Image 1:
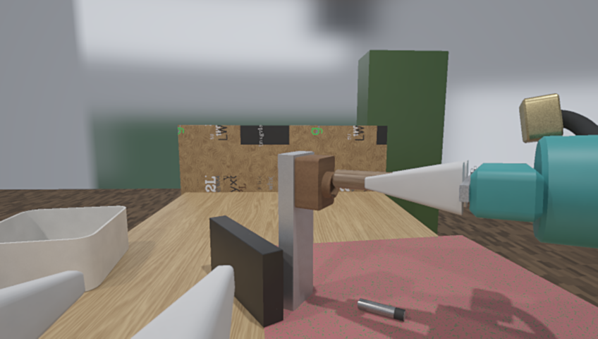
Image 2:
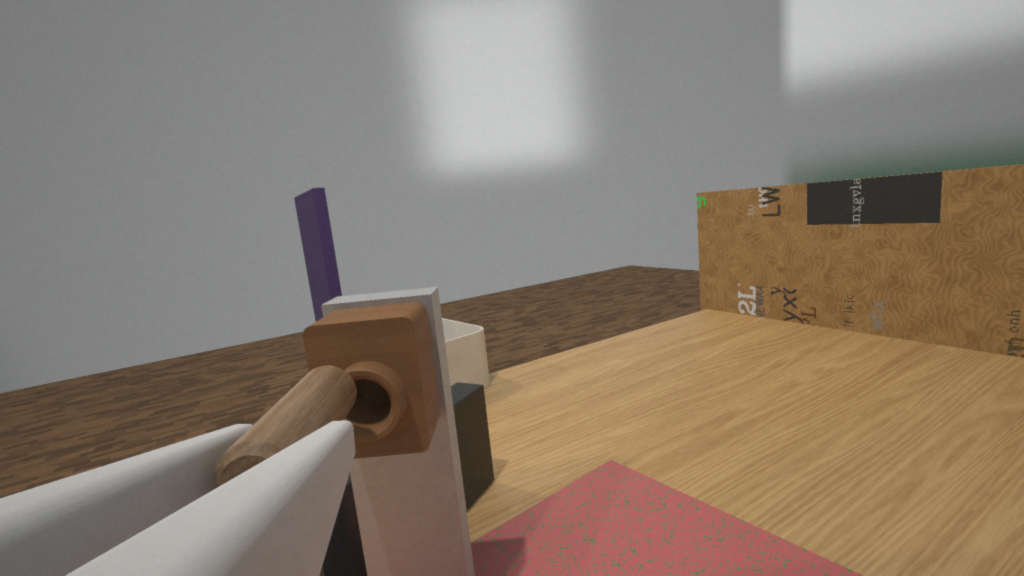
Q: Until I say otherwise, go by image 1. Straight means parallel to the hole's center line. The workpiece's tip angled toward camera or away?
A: toward
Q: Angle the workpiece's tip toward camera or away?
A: away
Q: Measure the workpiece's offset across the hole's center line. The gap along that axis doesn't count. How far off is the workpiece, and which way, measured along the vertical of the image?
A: 6.1 mm toward the top
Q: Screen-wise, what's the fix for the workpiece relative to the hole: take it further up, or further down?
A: Take it further down on the screen.
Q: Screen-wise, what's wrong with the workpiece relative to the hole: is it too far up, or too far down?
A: It's too far up on the screen.
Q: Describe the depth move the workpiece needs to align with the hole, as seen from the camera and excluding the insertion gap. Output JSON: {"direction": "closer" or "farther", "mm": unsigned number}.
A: {"direction": "farther", "mm": 9.1}
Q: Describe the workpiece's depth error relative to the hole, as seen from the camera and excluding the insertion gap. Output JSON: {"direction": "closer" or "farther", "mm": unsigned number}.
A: {"direction": "closer", "mm": 9.1}
